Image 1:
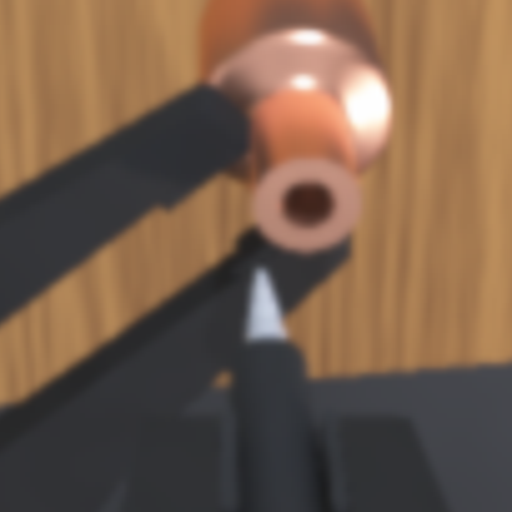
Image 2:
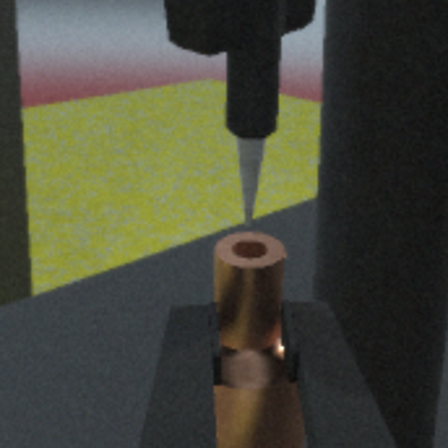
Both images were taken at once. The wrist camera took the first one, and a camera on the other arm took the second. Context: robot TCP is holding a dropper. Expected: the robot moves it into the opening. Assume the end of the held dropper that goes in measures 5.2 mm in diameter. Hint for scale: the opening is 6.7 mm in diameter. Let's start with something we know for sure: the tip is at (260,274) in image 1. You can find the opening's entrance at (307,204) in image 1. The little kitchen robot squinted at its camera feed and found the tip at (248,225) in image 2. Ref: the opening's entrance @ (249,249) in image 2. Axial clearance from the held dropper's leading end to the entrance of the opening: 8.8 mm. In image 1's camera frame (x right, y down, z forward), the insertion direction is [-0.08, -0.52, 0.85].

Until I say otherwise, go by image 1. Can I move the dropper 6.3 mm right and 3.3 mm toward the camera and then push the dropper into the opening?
Yes. It's already straight, so go ahead.
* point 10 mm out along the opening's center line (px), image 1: (313,249)
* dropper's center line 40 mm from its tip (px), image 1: (278,507)
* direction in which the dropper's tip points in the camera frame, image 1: [-0.08, -0.52, 0.85]
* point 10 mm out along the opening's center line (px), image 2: (251,200)
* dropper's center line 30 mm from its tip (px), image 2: (253,53)
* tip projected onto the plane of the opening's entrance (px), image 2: (246,269)
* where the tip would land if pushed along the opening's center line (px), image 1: (257,233)
